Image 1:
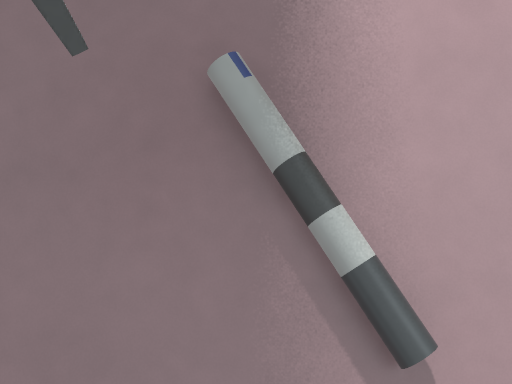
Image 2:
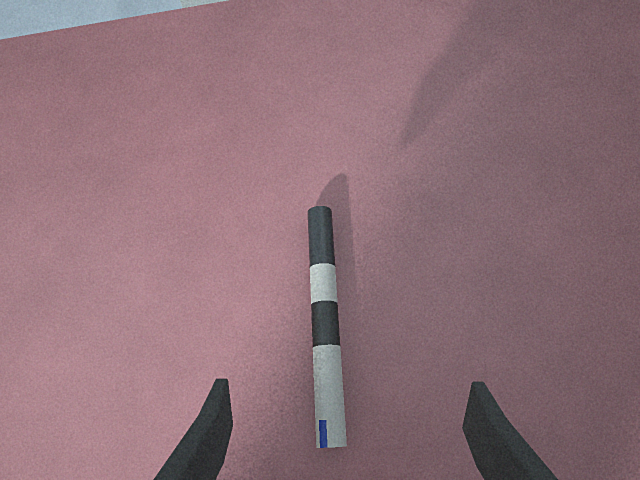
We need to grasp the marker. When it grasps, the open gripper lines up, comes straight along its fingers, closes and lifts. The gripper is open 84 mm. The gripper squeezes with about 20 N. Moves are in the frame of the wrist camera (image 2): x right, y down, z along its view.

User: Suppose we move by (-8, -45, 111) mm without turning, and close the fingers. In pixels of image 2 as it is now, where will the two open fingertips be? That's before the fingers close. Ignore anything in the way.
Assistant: (256, 261) and (390, 262)

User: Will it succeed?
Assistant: Yes

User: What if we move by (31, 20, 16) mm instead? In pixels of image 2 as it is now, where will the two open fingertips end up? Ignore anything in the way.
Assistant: (317, 438) and (530, 440)

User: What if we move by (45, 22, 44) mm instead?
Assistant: (348, 413) and (530, 415)

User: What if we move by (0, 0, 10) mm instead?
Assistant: (236, 393) and (457, 395)

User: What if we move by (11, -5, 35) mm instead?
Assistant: (272, 360) and (463, 362)

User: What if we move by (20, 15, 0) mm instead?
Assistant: (287, 445) and (523, 448)

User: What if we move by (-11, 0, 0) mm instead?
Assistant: (199, 403) and (435, 406)

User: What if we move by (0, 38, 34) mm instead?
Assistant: (247, 458) and (439, 460)
